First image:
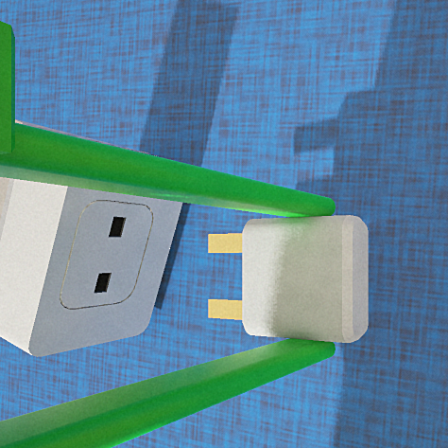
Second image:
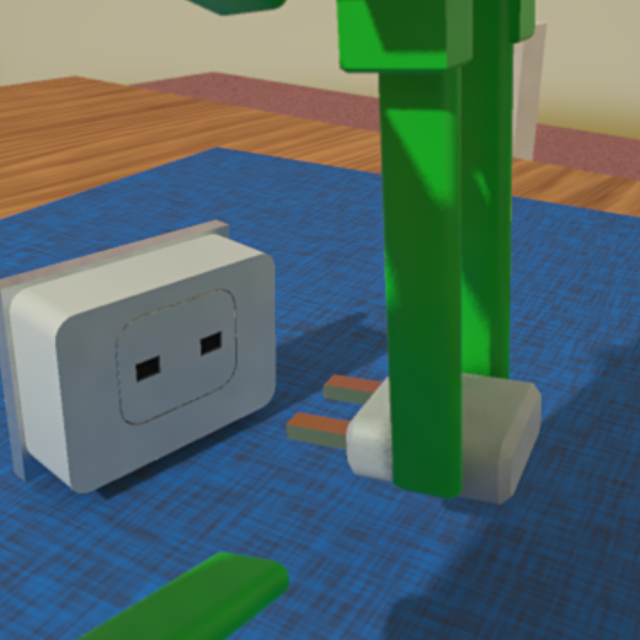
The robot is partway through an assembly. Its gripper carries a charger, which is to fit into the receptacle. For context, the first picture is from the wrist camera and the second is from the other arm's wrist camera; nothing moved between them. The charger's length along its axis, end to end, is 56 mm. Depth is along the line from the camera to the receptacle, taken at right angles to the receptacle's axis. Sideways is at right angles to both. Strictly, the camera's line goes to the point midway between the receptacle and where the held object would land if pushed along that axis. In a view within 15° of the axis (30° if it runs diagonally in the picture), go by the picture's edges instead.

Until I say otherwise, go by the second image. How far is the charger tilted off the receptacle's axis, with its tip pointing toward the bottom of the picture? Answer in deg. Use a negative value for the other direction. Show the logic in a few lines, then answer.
Tip at (310, 404)
50 mm back along its center line: (499, 437)
If it were straight, that would be at (467, 488)
The difference has a component of 63.0 px toward the top of the picture
At about 4.4 px/mm, that's 63.0 / 4.4 = 14.3 mm
Its tail end leans asin(14.3 / 50) = 17° that way, so its tip points toward the bottom of the picture
=> 17
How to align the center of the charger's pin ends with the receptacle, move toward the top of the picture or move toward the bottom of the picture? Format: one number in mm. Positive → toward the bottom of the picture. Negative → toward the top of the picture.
5.2
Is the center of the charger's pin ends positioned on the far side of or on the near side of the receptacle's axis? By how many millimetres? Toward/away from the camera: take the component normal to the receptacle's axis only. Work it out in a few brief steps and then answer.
The second image: tip at (310, 404), receptacle at (180, 355)
The first image: tip at (211, 275), receptacle at (110, 255)
Let g be the gap along the axis, d the offset away from the second image's camera, and s the offset downward in the second image
s ≈ -5.2 mm
In the second image it looks 35.2 mm out along the axis: 0.69 g + 0.72 d + 0.01 s = 35.2
In the first image it looks -7.9 mm across the axis (down is positive): -0.93 d + 0.35 s = -7.9
Solving: g = 44.3 mm, d = 6.5 mm
=> 6.5 mm to the far side
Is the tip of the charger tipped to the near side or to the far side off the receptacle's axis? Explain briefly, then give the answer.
If it were straight, the charger would be seen about 53° from end-on
It's seen about 66° from end-on
Its tail end leans 66 - 53 = 13° to the far side, so its tip points to the near side
=> Near side
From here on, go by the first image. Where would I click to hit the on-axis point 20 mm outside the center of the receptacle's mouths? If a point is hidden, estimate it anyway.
(150, 273)
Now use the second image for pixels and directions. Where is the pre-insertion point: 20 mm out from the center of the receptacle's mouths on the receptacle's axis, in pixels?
(225, 380)
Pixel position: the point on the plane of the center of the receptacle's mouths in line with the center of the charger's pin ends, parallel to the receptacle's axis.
(204, 347)
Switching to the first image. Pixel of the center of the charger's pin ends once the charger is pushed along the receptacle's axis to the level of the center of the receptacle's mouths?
(116, 233)
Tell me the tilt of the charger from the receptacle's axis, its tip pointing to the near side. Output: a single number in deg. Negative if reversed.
-11
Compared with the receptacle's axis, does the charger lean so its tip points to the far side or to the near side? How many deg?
11° to the far side
